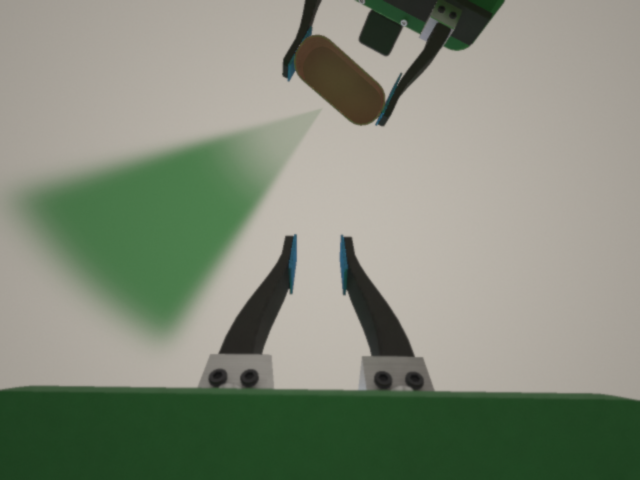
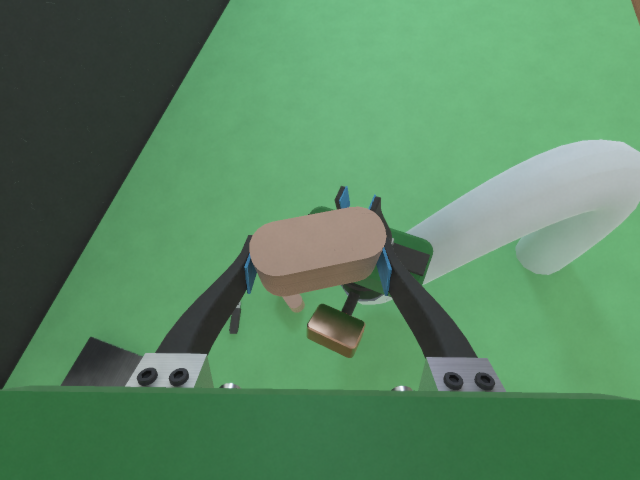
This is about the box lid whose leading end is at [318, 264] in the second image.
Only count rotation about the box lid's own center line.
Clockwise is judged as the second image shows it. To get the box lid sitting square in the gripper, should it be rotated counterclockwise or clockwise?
Clockwise
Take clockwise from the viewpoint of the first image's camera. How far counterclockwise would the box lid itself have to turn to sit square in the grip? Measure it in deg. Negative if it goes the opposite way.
+13
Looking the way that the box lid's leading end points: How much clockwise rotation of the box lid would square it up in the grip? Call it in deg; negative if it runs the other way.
+13
